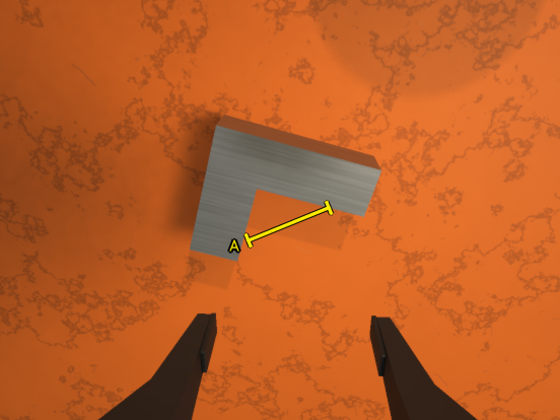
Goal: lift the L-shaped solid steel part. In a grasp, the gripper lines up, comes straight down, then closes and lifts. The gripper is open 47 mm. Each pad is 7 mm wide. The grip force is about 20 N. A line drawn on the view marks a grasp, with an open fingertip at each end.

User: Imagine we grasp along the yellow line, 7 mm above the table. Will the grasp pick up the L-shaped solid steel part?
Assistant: No.
